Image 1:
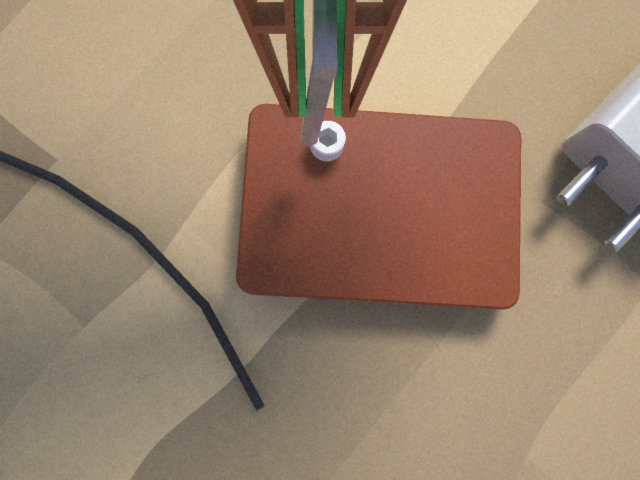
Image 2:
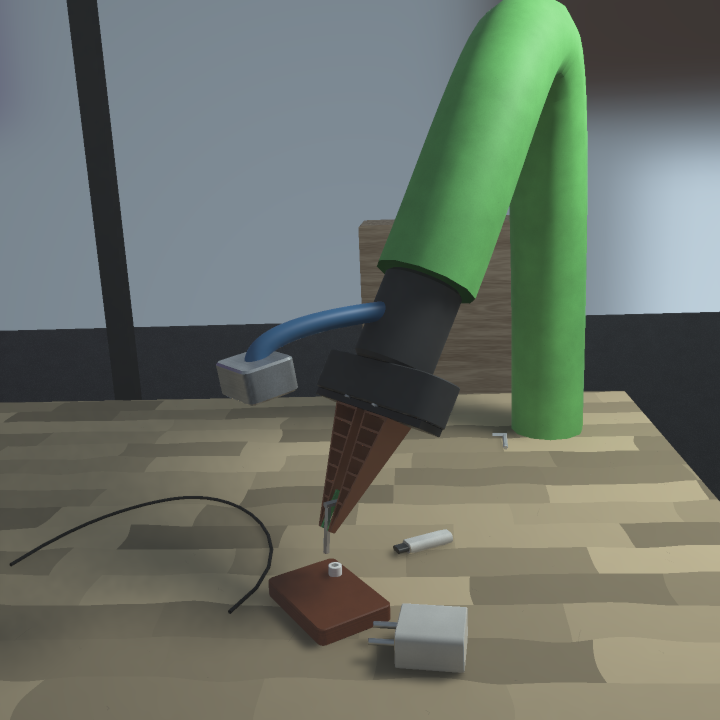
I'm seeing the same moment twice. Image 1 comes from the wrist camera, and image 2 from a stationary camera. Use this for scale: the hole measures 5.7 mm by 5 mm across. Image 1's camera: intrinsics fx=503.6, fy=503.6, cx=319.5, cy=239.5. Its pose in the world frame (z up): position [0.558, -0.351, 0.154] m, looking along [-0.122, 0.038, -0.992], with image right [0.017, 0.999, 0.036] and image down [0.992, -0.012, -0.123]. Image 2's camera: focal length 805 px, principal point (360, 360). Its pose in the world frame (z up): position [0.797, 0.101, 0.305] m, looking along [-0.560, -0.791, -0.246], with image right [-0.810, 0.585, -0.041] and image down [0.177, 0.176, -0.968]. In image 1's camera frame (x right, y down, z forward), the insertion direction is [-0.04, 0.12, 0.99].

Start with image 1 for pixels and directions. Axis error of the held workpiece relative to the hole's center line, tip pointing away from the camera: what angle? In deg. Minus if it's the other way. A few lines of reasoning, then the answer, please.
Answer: If it were straight, the held workpiece would be seen about 18° from end-on
It's seen about 22° from end-on
Its top leans 22 - 18 = 4° away from the camera, so its tip points toward the camera
=> -4

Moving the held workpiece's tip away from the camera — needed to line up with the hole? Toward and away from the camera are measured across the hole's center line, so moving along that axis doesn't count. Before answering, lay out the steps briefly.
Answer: Image 1: tip at (308, 138), hole at (328, 137)
Image 2: tip at (326, 552), hole at (334, 565)
Let g be the gap along the axis, d the offset away from image 1's camera, and s the offset to the right in image 1
s ≈ -5.1 mm
In image 1 it looks -1.1 mm out along the axis: 0.32 g + 0.95 d + 0.05 s = -1.1
In image 2 it looks 9.1 mm out along the axis: 0.88 g + 0.21 d - 0.43 s = 9.1
Solving: g = 8.8 mm, d = -3.8 mm
=> yes

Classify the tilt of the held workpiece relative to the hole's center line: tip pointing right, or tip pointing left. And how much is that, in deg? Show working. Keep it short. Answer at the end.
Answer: Tip at (308, 138)
30 mm back along its center line: (320, 81)
If it were straight, that would be at (311, 90)
The difference has a component of 8.6 px right
At about 5.0 px/mm, that's 8.6 / 5.0 = 1.7 mm
Its top leans asin(1.7 / 30) = 3° that way, so its tip points left
=> left, 3 degrees

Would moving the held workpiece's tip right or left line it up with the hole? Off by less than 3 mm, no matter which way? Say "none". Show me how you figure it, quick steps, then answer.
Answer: Tip at (308, 138), hole at (328, 137)
Gap along the axis ≈ 8.8 mm
Pushed straight in, it lands at (308, 148)
Its miss has a component of 18.3 px left
Scale that way ≈ 3.61 px/mm
Offset = 18.3 / 3.61 = 5.1 mm
=> right
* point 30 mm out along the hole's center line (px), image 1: (335, 92)
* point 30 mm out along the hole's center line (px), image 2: (332, 526)
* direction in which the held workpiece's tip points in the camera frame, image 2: [-0.05, 0.96, 0.26]
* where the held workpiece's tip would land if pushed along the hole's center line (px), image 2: (326, 563)

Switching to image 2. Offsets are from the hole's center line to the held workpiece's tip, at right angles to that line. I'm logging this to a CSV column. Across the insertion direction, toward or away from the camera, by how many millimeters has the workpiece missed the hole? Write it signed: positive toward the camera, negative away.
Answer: -2.9

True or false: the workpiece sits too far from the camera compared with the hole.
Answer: True
